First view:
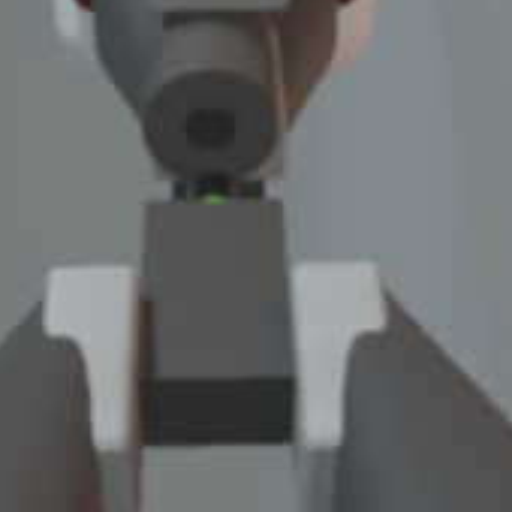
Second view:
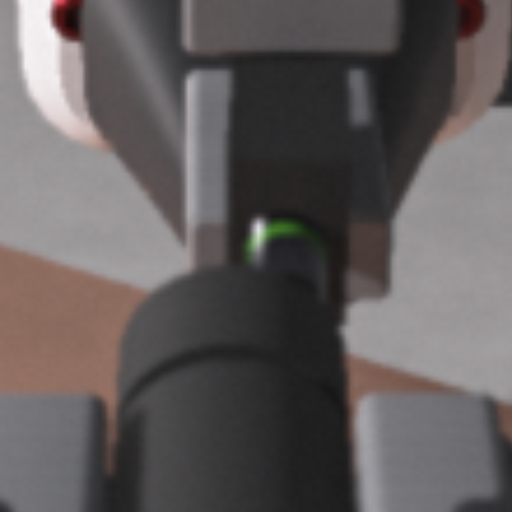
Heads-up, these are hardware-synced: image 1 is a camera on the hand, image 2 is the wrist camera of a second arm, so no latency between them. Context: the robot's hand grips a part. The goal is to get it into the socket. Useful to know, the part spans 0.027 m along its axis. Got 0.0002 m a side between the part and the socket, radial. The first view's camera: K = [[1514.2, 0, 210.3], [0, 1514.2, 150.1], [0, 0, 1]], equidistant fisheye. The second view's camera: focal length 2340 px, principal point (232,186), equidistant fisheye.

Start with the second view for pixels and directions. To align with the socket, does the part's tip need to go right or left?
Left

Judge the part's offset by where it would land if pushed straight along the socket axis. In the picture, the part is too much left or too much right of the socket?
Too much right

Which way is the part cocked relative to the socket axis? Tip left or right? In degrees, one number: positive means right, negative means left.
-2

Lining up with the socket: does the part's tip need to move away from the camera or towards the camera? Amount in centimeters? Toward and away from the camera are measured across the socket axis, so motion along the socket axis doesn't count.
Towards, 0.02 cm

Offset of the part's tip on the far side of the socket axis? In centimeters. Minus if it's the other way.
0.02
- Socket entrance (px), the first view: (210,128)
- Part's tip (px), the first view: (213,190)
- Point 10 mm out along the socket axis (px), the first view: (211,192)
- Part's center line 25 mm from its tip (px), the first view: (216,391)
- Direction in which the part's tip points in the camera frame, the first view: [-0.01, -0.58, 0.82]
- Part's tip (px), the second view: (285,303)
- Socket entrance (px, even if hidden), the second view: (232,359)
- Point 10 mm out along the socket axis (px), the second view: (232,256)
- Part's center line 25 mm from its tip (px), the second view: (291,84)
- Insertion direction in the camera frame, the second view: [0.00, 0.53, -0.85]
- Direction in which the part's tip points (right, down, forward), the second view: [-0.04, 0.53, -0.85]
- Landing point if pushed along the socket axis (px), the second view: (286,361)
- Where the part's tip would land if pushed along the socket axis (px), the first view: (212,155)
